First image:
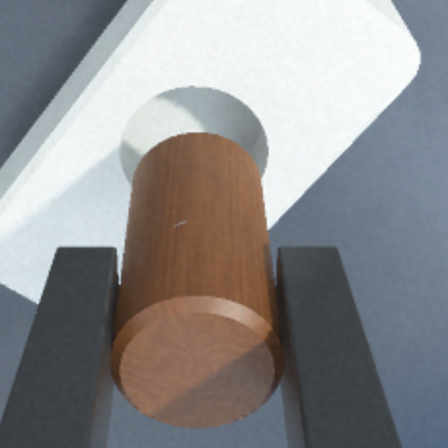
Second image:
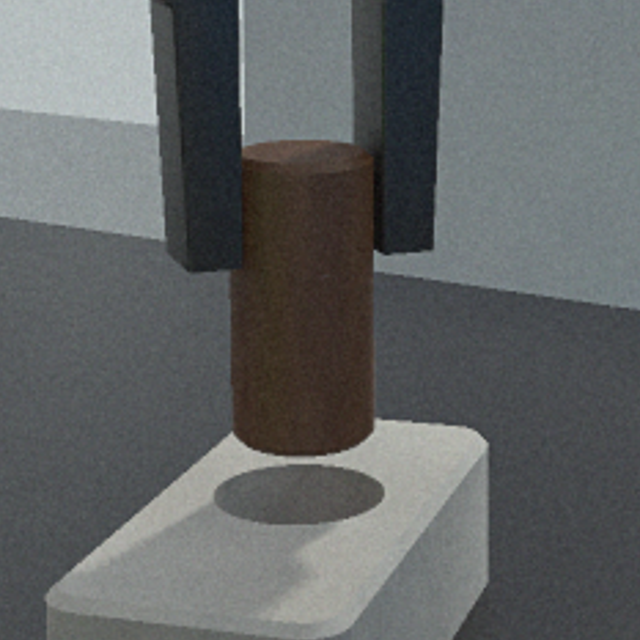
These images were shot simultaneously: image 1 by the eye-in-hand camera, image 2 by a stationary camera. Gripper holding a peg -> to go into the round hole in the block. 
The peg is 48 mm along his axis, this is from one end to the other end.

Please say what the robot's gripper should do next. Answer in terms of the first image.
It's lined up and straight, so push it straight in.
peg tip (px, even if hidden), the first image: [197, 185]
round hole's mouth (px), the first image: [194, 153]
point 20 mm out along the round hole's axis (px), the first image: [193, 210]
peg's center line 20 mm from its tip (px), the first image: [197, 249]
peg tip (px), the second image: [303, 436]
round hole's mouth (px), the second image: [299, 493]
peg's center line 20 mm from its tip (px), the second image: [302, 318]
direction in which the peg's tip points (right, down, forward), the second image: [0.00, 0.99, 0.13]
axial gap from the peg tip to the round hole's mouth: 10.1 mm
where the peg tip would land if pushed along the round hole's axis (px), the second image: [304, 494]
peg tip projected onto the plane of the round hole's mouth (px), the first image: [197, 158]

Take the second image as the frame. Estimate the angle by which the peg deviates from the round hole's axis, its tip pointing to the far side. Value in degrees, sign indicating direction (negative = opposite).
0

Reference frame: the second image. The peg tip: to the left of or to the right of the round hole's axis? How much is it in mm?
right, 0.9 mm
